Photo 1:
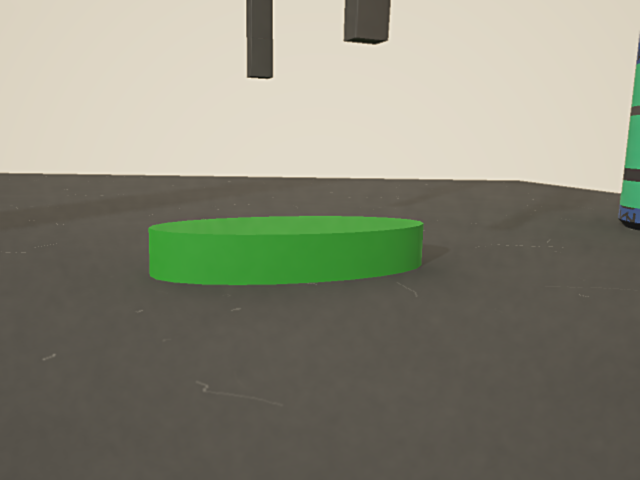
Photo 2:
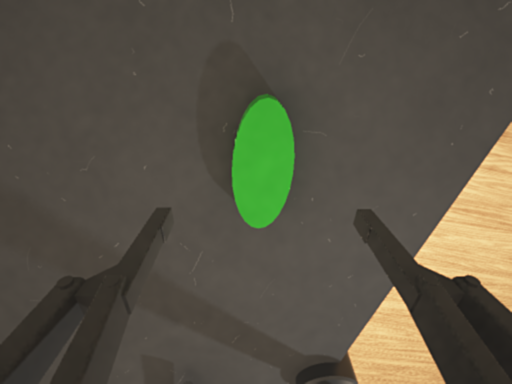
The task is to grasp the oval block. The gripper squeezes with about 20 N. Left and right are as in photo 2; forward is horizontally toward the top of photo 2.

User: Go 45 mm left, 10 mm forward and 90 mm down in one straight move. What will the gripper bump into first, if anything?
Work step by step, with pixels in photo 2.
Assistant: Path of the gripper's tip: (265, 215) to (204, 143)
Height above the table: 74 mm to -16 mm
After 65 mm, a finger hits the oval block at (286, 170).
Answer: The oval block
